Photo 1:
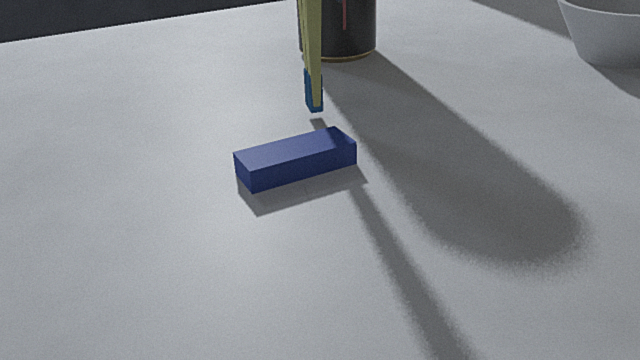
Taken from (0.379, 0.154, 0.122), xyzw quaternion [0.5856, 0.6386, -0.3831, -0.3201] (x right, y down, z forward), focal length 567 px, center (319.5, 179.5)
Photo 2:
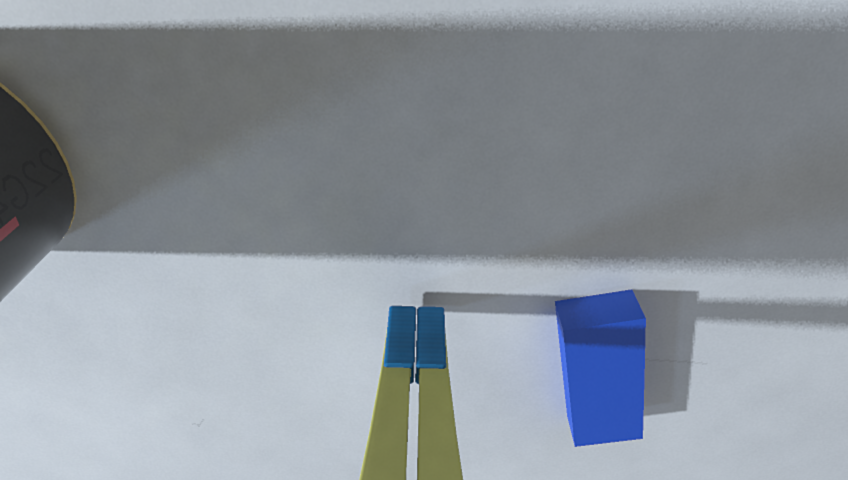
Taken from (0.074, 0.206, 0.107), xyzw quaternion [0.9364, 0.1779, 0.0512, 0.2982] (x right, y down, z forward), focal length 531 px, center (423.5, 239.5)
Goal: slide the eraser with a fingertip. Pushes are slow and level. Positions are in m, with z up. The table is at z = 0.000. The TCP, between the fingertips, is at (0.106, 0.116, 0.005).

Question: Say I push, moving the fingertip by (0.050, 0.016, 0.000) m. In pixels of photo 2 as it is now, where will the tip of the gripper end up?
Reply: (617, 325)

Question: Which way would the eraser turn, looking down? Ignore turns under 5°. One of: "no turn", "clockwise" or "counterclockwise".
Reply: clockwise

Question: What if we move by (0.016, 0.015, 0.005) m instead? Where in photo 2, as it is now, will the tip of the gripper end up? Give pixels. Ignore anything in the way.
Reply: (497, 304)
